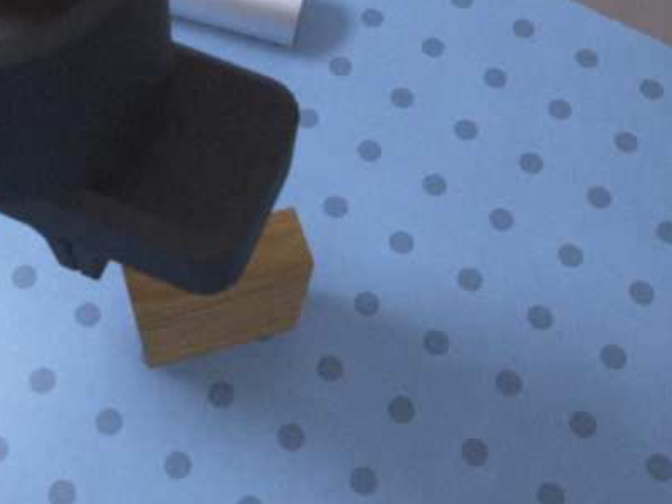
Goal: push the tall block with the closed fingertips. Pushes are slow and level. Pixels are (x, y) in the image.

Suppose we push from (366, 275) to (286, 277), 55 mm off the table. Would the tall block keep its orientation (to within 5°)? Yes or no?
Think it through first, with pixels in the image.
In the image, it goes mostly left.
The center of mass is at (215, 294). Projected to the push's height, it's at (215, 280).
The push's line passes through the center of mass.
Pushing left, through the center of mass, slides it with almost no turn.
Answer: Yes
